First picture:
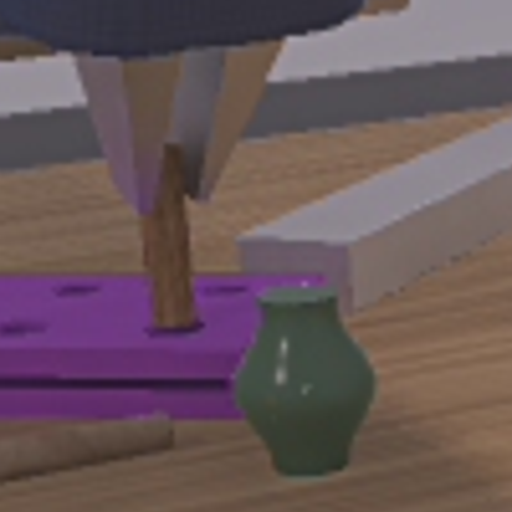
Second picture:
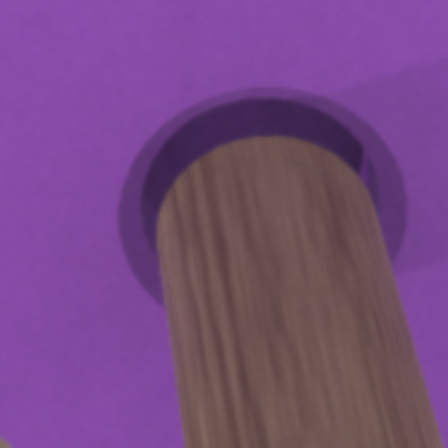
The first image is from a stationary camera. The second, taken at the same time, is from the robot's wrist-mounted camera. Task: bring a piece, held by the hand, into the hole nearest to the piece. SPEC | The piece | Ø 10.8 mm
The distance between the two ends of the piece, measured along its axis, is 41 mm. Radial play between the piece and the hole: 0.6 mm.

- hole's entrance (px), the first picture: [174, 327]
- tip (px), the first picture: [173, 320]
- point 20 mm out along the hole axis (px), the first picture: [166, 243]
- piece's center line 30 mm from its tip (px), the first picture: [161, 192]
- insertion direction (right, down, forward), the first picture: [0.04, 0.93, 0.35]
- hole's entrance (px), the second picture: [262, 215]
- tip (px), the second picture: [266, 233]
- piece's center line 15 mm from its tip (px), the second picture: [302, 405]
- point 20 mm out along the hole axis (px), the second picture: [311, 447]
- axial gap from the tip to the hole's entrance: 1.8 mm
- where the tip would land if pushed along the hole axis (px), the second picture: [262, 215]
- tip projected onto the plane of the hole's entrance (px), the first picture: [174, 327]

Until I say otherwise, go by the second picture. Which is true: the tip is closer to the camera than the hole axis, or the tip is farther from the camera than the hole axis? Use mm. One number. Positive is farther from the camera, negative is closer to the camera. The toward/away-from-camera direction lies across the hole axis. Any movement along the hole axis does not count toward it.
0.0

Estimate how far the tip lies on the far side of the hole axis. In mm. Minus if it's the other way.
0.0
